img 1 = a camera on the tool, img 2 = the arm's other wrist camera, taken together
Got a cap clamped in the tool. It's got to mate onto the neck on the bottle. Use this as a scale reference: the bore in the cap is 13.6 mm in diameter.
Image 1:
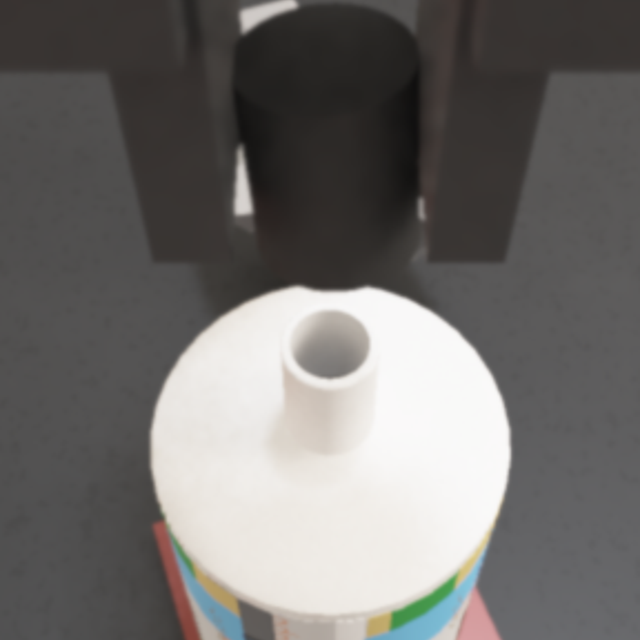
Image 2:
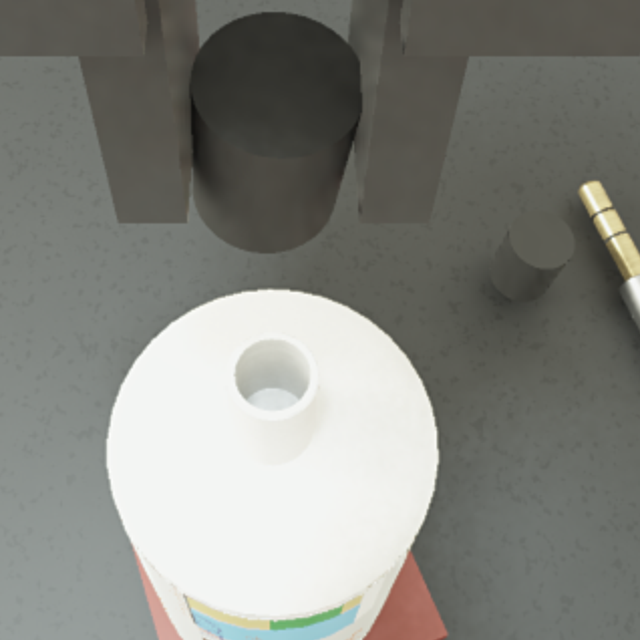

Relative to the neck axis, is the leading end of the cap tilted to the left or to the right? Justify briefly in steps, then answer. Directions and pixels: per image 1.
Leading end at (339, 233)
20 mm back along its center line: (324, 69)
If it were straight, that would be at (341, 87)
The difference has a component of 16.9 px to the left
At about 11.81 px/mm, that's 16.9 / 11.81 = 1.4 mm
Its tail end leans asin(1.4 / 20) = 4° that way, so its leading end points to the right
Answer: right
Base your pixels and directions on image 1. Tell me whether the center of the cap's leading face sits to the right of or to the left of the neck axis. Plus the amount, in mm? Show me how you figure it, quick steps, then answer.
Leading end at (339, 233), neck at (330, 343)
Gap along the axis ≈ 33.5 mm
Pushed straight on, it lands at (337, 398)
Its miss has a component of 7.4 px to the right
Scale that way ≈ 7.94 px/mm
Offset = 7.4 / 7.94 = 0.9 mm
Answer: 0.9 mm right
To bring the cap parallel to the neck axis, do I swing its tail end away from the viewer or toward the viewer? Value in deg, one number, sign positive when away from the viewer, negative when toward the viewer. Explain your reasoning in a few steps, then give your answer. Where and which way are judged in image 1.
If it were straight, the cap would be seen about 38° from end-on
It's seen about 45° from end-on
Its tail end leans 45 - 38 = 7° away from the viewer, so its leading end points toward the viewer
Answer: -7
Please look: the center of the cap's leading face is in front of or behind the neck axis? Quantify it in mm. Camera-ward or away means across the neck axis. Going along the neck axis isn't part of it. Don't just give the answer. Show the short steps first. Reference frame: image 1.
Image 1: leading end at (339, 233), neck at (330, 343)
Image 2: leading end at (264, 188), neck at (272, 374)
Let g be the gap along the axis, d the offset away from image 1's camera, and s the offset to the right in image 1
s ≈ 0.9 mm
In image 1 it looks 10.7 mm out along the axis: 0.52 g + 0.85 d - 0.01 s = 10.7
In image 2 it looks 20.4 mm out along the axis: 0.39 g - 0.92 d + 0.01 s = 20.4
Solving: g = 33.6 mm, d = -7.9 mm
Answer: 7.9 mm in front
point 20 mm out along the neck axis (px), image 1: (330, 250)
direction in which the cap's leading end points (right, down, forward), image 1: [0.07, 0.72, 0.69]
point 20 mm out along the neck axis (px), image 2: (272, 306)
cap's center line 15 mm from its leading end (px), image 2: (273, 118)
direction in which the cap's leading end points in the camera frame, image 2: [-0.07, 0.48, 0.88]
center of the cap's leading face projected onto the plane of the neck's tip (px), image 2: (266, 321)
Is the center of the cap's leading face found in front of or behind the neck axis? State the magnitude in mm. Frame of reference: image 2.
7.9 mm behind
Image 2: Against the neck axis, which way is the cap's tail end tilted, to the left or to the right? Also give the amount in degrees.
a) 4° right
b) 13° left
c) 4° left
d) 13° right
a
